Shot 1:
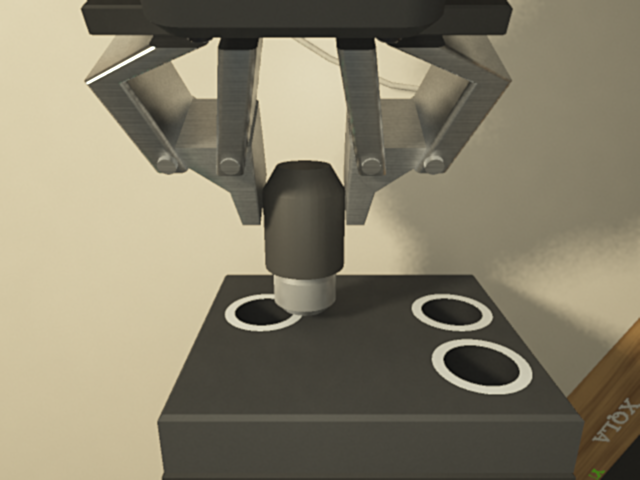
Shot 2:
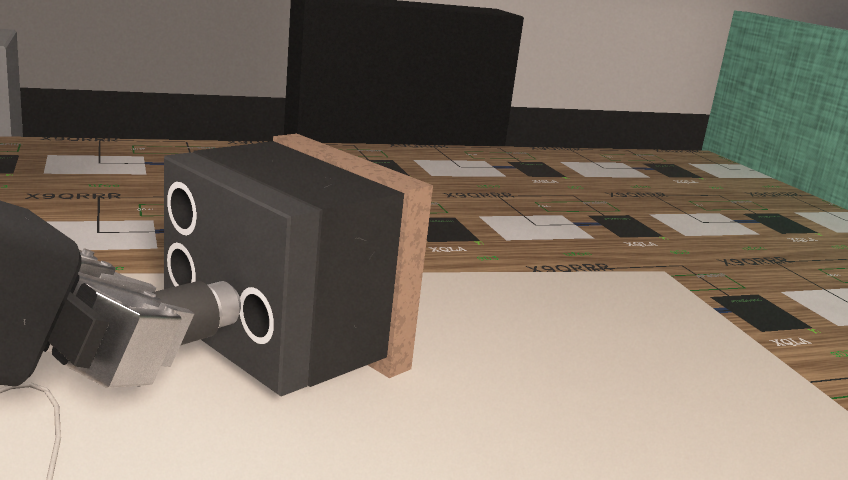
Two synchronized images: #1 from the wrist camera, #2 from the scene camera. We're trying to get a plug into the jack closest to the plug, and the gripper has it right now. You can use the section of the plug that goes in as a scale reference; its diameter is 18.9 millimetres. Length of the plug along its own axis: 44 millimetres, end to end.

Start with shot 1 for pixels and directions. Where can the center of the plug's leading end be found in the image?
(305, 305)

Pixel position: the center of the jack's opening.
(264, 311)

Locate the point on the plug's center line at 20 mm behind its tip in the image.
(304, 245)

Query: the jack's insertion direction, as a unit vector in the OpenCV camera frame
[0.00, 0.95, 0.33]

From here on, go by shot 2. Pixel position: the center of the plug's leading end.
(232, 301)

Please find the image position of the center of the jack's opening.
(256, 315)

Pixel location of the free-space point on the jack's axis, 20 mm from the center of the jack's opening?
(215, 327)

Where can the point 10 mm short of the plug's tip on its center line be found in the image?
(212, 306)

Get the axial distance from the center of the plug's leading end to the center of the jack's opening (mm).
3.2

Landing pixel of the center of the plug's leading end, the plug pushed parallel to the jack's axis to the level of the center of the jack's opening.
(238, 299)

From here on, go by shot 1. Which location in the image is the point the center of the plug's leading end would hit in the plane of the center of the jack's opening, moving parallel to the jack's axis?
(305, 315)

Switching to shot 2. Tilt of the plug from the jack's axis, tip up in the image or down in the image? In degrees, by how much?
0 degrees

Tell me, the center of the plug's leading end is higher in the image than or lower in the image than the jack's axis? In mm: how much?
8.8 mm higher

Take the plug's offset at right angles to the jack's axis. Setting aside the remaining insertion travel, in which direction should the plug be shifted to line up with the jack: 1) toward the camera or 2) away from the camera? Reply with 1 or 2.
1

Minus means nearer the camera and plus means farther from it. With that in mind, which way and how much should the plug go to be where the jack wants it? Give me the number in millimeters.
-9.9 mm
